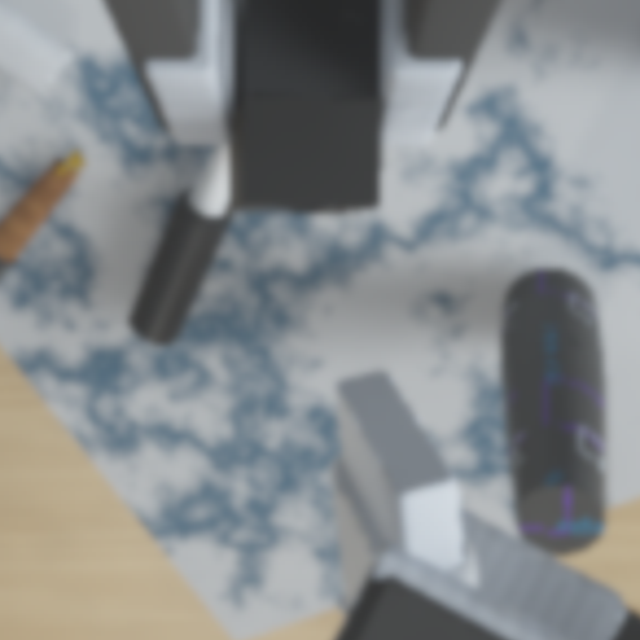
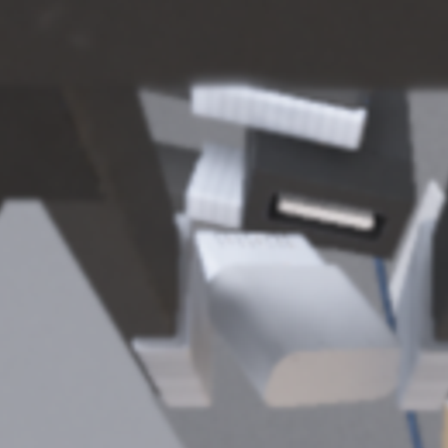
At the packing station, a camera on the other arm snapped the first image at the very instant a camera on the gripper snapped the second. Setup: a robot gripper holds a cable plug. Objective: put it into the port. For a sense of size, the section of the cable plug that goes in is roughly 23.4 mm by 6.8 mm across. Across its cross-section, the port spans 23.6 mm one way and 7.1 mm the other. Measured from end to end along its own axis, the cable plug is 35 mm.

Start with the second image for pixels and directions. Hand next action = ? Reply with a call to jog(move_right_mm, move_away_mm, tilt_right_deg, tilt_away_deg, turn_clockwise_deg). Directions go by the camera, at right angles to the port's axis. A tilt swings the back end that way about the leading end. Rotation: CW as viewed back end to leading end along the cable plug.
jog(15.5, 12.8, -28, 5, -8)
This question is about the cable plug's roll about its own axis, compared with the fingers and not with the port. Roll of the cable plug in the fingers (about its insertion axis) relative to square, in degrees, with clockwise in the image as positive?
21°
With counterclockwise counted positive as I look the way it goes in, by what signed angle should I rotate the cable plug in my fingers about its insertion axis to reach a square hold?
21°
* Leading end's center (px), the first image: (391, 427)
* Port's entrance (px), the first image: (296, 210)
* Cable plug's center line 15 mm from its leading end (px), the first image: (400, 531)
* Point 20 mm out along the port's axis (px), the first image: (294, 369)
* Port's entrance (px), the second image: (326, 217)
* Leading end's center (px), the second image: (242, 250)
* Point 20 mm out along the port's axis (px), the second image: (327, 288)
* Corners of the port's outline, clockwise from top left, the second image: (272, 191), (388, 215), (378, 242), (265, 219)
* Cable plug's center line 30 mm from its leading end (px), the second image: (325, 357)
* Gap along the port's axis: 0.025 m
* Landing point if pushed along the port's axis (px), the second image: (248, 161)
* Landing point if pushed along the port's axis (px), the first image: (394, 208)
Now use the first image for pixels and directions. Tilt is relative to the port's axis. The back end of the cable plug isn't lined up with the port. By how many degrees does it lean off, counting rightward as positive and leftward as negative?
+6°
